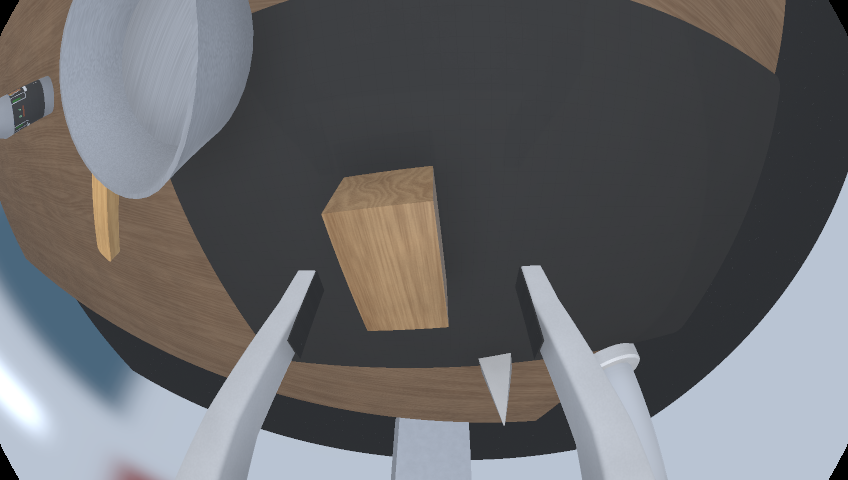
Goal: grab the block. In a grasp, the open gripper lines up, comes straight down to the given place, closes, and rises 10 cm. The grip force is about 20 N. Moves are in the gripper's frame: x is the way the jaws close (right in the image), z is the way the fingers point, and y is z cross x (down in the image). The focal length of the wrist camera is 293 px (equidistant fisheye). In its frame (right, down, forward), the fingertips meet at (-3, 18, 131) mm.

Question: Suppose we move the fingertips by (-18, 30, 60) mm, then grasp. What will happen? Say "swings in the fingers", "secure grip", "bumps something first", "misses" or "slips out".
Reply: secure grip

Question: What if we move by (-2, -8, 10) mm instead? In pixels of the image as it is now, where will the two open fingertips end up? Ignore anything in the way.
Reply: (318, 254) and (511, 249)

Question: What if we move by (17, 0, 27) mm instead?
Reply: (365, 245) and (536, 241)
